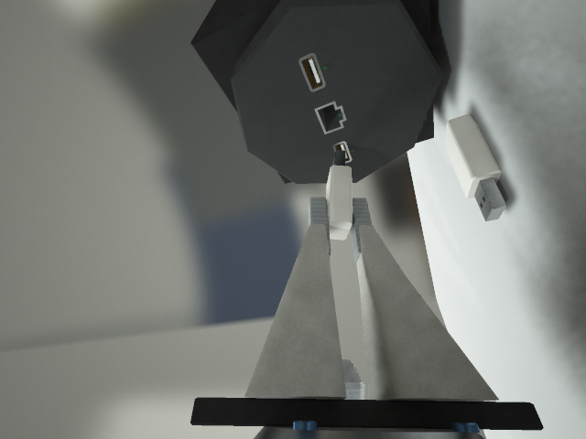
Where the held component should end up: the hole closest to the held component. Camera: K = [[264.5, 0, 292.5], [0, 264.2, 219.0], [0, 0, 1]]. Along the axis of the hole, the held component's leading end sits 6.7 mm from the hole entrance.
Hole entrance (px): (342,153)
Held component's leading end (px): (338,158)
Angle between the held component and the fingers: 7°
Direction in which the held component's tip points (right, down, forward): [0.09, -0.86, 0.50]
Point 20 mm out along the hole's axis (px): (346,180)
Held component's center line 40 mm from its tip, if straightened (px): (347,223)
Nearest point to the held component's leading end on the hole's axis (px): (343,161)
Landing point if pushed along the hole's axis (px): (337,149)
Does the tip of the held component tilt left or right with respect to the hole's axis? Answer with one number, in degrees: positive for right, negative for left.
6
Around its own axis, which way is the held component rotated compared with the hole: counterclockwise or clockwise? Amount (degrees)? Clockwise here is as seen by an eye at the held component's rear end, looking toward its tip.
Clockwise, 25°
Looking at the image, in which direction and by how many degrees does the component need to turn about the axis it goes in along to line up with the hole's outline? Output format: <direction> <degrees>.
counterclockwise 25
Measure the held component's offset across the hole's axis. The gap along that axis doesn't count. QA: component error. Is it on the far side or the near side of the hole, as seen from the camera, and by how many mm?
Near side, 2.8 mm
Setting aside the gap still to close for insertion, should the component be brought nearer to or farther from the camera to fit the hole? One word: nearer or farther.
farther
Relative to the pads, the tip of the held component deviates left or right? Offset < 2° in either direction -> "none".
Right
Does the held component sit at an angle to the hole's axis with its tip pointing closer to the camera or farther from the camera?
Closer
